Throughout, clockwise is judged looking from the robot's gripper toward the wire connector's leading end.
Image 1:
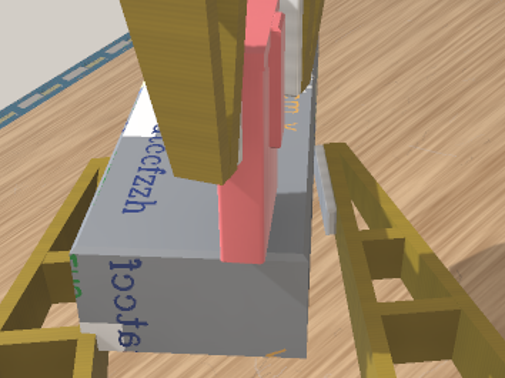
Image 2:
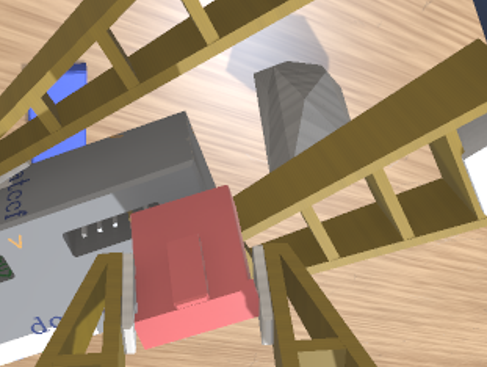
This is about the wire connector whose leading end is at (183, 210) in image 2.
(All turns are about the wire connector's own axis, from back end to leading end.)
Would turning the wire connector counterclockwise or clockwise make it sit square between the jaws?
Clockwise
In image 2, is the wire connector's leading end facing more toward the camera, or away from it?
Away
